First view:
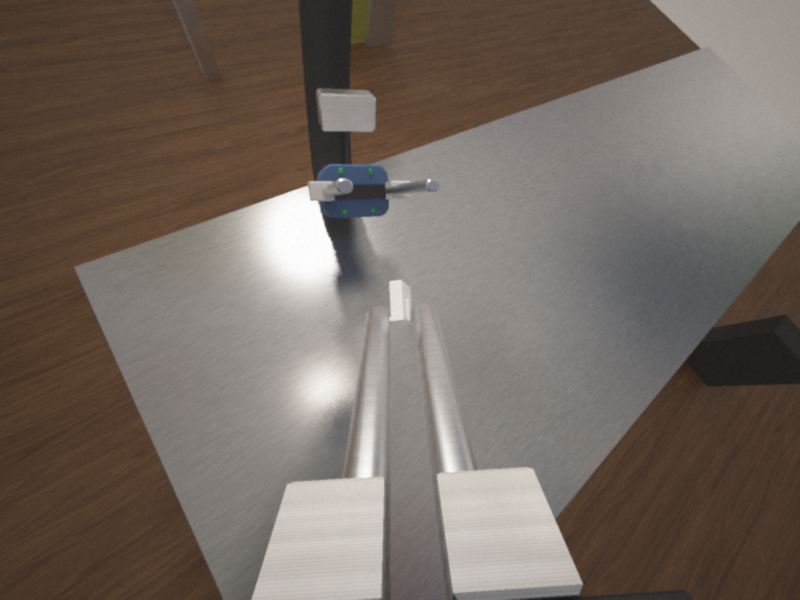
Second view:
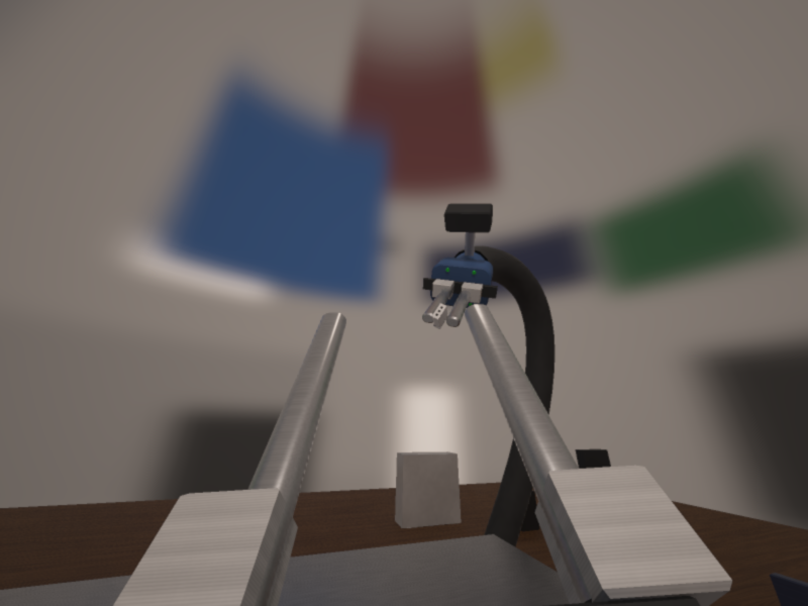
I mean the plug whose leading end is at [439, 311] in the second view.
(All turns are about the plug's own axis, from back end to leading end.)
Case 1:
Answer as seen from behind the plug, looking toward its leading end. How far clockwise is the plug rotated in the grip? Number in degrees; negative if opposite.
-19

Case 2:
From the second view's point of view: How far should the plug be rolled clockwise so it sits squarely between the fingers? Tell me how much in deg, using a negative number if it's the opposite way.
-19

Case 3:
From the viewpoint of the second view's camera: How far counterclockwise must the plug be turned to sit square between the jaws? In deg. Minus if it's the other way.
19

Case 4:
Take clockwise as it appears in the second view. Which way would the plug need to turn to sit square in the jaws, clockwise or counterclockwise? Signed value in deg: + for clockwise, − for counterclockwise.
-19
